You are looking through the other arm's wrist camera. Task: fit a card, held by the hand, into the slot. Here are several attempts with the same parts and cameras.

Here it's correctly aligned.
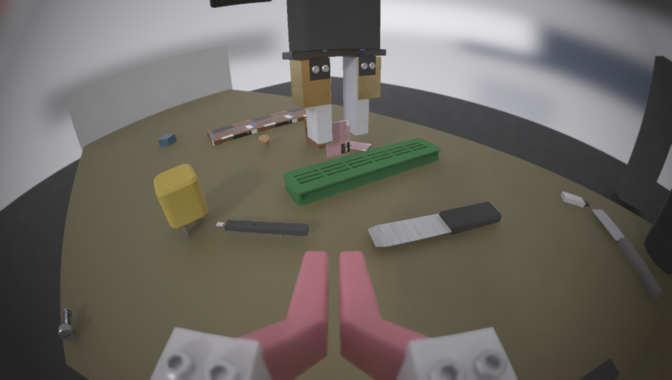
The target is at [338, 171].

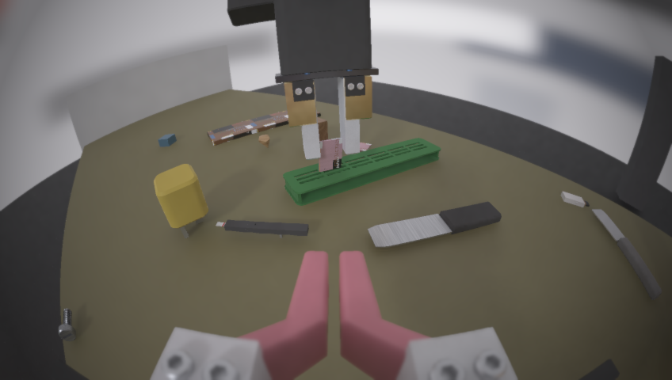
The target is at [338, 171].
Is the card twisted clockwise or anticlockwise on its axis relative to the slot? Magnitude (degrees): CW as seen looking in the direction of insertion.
clockwise, 2 degrees

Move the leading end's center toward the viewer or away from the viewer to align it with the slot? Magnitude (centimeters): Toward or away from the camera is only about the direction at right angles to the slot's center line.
toward, 0.33 cm

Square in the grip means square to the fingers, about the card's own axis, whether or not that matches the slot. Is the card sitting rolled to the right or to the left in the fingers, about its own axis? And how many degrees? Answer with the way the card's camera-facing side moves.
right, 16 degrees

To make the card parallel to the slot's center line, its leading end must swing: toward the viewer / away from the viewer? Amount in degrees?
toward, 1 degree

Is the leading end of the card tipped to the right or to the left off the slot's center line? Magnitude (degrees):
left, 4 degrees

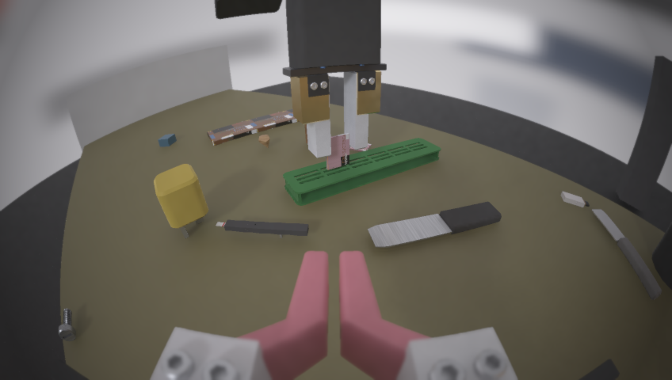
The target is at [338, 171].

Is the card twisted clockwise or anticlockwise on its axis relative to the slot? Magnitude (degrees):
0 degrees

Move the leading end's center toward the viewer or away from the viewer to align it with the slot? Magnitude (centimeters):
away, 0.06 cm

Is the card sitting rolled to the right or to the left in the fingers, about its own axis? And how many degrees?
right, 4 degrees

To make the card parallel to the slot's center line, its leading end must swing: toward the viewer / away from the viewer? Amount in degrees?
0 degrees

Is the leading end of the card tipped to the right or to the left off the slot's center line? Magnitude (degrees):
0 degrees

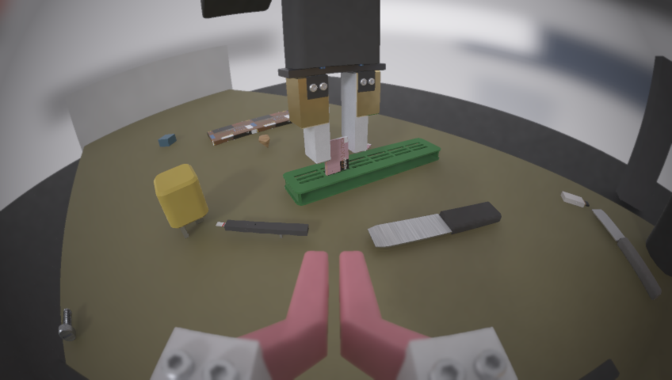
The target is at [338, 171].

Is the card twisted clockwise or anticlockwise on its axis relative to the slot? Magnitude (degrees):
anticlockwise, 1 degree

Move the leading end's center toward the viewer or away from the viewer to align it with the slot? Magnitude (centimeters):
away, 1.21 cm

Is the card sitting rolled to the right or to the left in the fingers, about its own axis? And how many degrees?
0 degrees

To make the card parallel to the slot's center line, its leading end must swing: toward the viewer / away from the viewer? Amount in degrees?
away, 2 degrees

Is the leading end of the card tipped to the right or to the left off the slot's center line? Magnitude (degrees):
right, 2 degrees

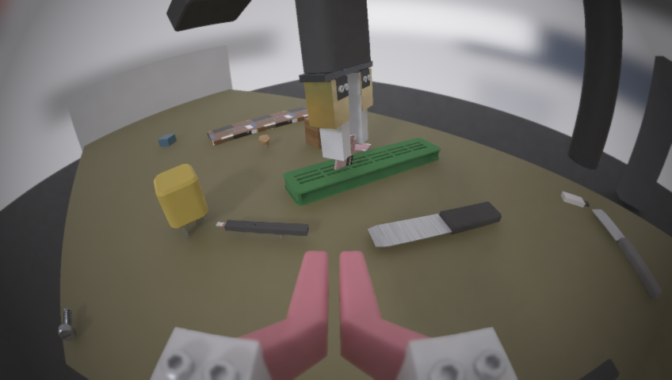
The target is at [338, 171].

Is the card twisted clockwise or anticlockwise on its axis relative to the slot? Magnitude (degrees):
anticlockwise, 17 degrees

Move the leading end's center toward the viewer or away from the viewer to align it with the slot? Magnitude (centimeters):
toward, 0.26 cm

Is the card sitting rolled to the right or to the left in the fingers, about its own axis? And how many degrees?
left, 14 degrees

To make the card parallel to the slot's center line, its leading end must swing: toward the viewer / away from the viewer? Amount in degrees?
away, 2 degrees

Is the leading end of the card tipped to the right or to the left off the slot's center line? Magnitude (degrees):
left, 9 degrees

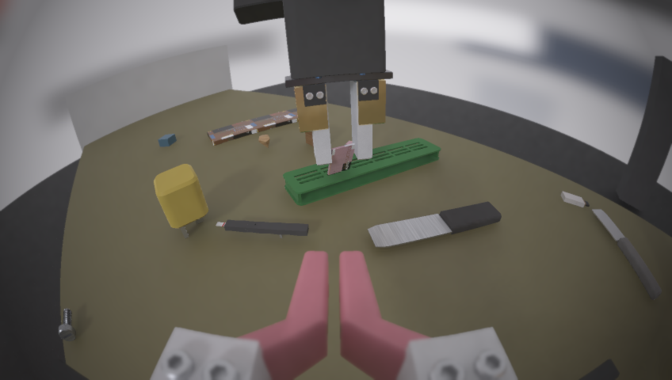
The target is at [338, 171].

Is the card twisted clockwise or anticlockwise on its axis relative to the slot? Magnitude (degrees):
0 degrees

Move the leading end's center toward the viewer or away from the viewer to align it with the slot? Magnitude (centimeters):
away, 0.02 cm

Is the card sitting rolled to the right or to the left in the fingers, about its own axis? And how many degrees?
right, 18 degrees

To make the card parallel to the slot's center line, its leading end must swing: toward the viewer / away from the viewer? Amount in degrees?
toward, 16 degrees

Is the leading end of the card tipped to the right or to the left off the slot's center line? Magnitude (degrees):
left, 9 degrees

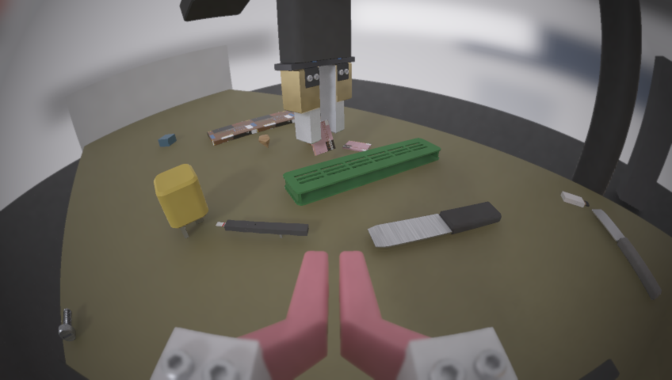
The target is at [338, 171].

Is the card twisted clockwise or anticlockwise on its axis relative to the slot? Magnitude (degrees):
clockwise, 1 degree

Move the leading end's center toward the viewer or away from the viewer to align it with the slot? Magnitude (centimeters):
toward, 2.57 cm

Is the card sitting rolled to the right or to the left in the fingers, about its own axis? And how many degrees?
left, 21 degrees

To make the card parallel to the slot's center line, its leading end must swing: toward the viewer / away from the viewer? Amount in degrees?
away, 14 degrees

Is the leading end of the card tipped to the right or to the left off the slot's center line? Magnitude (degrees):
right, 13 degrees
